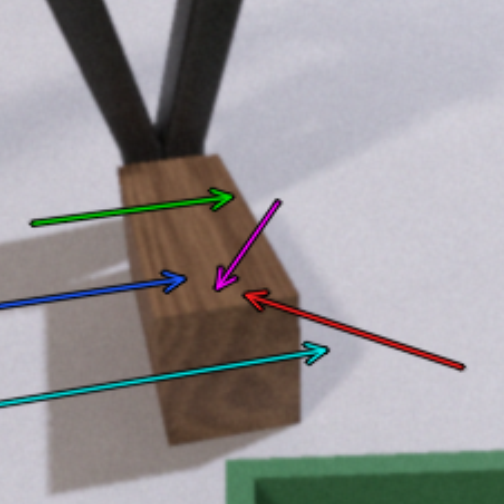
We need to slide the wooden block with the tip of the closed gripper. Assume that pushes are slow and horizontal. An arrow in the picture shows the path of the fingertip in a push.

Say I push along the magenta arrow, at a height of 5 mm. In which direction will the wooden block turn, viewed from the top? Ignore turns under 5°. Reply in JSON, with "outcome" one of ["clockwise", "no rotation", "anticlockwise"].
{"outcome": "anticlockwise"}
